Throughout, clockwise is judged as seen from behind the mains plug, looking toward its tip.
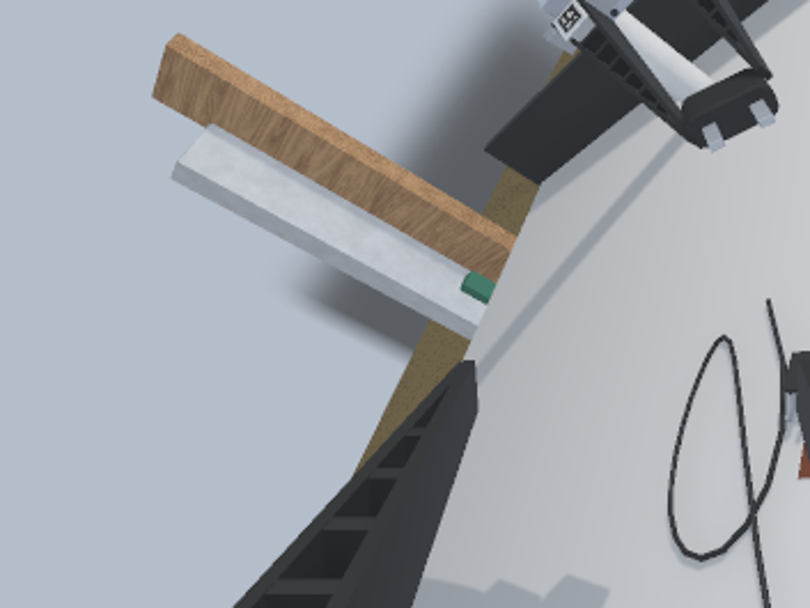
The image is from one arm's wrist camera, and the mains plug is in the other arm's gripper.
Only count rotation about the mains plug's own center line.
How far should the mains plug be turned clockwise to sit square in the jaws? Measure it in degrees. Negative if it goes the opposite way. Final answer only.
22
